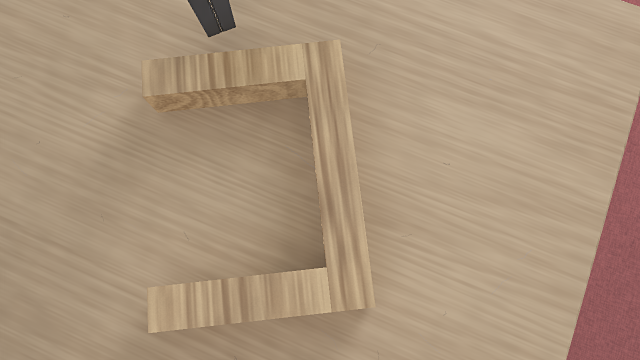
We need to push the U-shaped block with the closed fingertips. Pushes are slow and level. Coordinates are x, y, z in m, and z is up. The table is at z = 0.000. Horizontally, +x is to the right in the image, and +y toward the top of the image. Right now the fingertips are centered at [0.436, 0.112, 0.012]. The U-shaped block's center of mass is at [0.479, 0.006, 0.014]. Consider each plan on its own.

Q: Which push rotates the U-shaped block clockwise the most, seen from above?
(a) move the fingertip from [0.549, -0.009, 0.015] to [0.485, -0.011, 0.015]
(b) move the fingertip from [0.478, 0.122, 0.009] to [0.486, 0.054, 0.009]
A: (a)
